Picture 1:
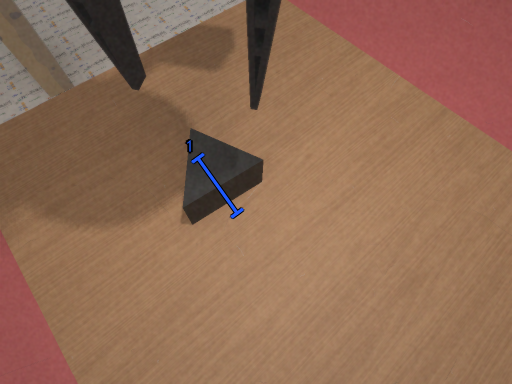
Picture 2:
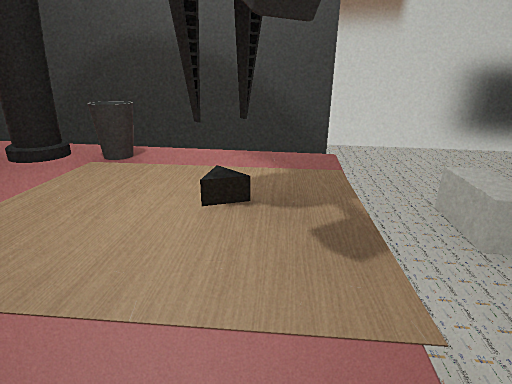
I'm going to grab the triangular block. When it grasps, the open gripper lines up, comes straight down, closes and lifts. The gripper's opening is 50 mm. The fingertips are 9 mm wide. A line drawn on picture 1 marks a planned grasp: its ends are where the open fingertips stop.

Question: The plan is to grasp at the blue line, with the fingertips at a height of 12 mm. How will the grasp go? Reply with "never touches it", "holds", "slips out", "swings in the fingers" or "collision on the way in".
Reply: collision on the way in
